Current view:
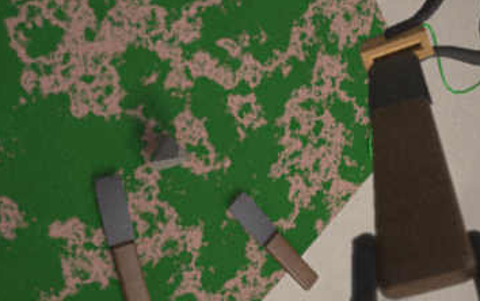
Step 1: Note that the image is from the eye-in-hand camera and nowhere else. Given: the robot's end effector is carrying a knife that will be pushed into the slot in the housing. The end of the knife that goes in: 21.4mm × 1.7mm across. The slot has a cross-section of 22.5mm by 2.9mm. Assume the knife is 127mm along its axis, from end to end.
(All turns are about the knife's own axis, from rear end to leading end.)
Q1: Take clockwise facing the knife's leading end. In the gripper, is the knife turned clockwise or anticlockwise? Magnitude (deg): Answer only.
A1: clockwise, 19°
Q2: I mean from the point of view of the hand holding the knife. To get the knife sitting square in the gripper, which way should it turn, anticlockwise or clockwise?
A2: clockwise
